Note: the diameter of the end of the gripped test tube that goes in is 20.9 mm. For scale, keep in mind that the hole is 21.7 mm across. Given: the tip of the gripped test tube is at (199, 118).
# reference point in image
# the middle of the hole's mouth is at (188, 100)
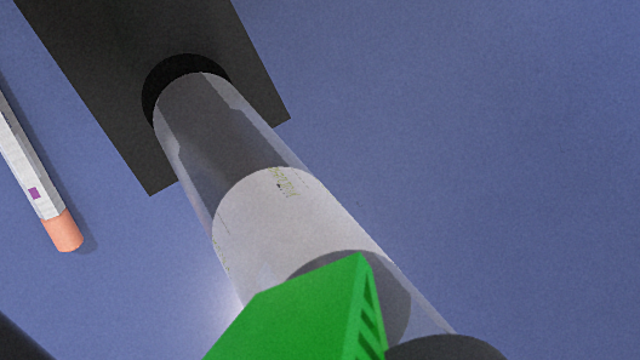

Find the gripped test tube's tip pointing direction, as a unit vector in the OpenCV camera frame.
[-0.36, -0.49, 0.80]
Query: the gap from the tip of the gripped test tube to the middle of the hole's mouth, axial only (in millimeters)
10
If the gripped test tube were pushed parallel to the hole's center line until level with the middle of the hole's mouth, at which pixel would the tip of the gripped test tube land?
(193, 103)
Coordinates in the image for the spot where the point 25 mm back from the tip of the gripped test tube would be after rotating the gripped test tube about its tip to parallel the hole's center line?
(216, 161)
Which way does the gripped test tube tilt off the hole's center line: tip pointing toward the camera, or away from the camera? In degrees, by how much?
1° away
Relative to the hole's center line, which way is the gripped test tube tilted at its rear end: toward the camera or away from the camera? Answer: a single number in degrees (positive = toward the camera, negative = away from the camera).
1
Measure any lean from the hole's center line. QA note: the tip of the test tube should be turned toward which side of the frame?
Right
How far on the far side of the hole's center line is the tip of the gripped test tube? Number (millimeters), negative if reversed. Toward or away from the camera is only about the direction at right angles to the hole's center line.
1
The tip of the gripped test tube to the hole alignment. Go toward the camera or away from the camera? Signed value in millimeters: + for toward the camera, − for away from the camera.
1
